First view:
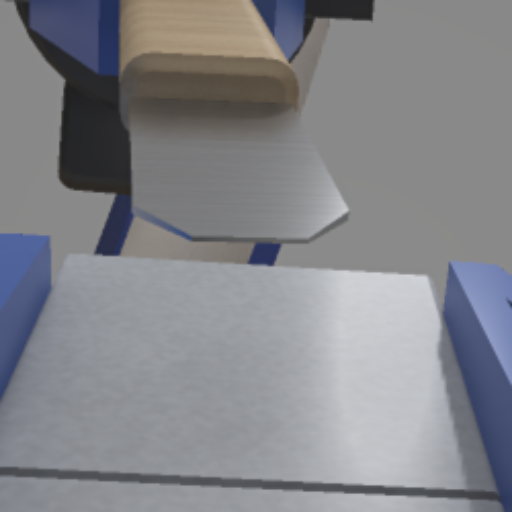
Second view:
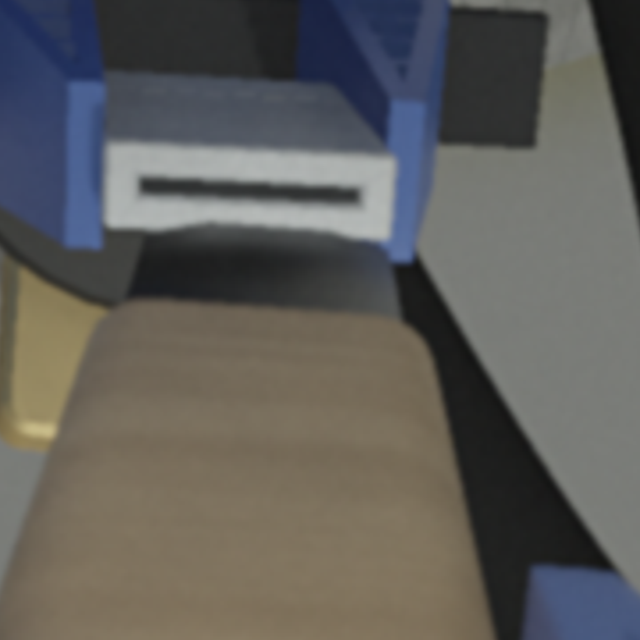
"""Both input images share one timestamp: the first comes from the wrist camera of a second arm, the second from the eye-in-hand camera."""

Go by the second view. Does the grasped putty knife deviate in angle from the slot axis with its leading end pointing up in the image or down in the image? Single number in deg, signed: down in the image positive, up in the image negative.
0.8
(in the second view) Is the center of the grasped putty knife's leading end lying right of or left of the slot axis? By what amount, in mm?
0.2 mm left
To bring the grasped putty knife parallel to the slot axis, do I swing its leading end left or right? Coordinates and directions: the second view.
left
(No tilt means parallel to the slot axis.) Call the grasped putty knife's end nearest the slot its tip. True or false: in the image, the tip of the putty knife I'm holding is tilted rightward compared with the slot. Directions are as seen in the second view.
True
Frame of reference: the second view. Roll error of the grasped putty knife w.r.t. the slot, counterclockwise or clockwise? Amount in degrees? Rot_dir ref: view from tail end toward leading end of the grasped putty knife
0.0°
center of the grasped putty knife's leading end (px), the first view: (250, 240)
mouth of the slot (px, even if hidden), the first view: (248, 312)
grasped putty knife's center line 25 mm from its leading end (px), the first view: (228, 164)
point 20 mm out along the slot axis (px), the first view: (253, 229)
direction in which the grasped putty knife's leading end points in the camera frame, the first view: [0.16, 0.41, -0.90]
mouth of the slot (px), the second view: (251, 191)
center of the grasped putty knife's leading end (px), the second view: (268, 227)
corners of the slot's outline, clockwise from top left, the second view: (139, 176), (362, 188), (361, 206), (138, 195)
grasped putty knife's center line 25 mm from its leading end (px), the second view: (264, 291)
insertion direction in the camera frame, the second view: [-0.16, -0.41, 0.90]
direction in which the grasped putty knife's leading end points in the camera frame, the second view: [-0.04, -0.41, 0.91]
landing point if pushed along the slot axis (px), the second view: (249, 188)
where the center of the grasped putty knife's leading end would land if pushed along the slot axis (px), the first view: (245, 315)
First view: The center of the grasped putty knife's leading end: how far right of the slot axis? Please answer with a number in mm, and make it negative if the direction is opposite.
-0.2
